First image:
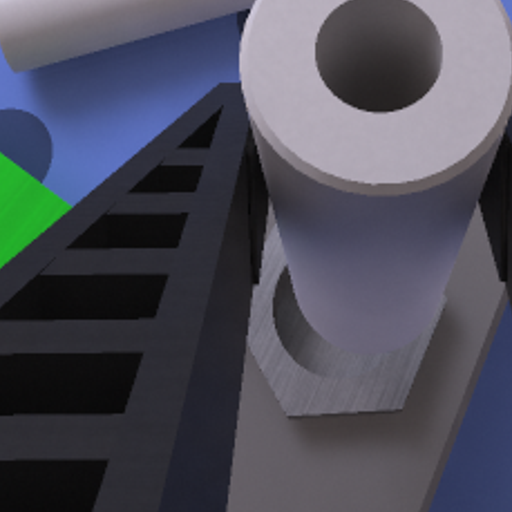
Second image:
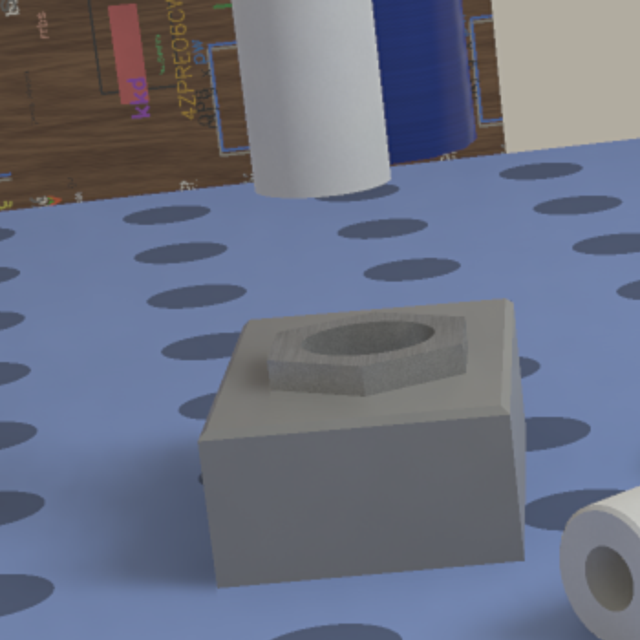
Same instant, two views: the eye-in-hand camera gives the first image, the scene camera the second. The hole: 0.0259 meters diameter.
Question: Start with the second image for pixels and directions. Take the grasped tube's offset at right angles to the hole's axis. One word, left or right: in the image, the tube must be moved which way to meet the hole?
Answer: right

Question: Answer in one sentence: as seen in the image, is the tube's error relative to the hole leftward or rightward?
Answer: Its error is leftward.

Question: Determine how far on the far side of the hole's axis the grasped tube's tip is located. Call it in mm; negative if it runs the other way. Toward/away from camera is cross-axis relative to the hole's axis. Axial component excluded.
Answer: -2

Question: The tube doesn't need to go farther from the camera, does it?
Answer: Yes, it does.
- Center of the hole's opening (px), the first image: (338, 305)
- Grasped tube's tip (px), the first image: (367, 271)
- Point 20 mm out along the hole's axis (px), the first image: (336, 284)
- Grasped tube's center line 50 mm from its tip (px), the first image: (372, 185)
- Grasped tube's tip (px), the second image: (323, 183)
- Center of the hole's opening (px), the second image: (368, 338)
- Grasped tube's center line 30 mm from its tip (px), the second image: (304, 25)
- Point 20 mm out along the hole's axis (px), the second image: (356, 237)
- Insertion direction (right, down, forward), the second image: [0.06, 0.95, 0.30]
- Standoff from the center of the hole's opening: 31 mm
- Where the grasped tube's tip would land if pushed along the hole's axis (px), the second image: (341, 343)
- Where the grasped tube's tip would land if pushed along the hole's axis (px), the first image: (366, 306)
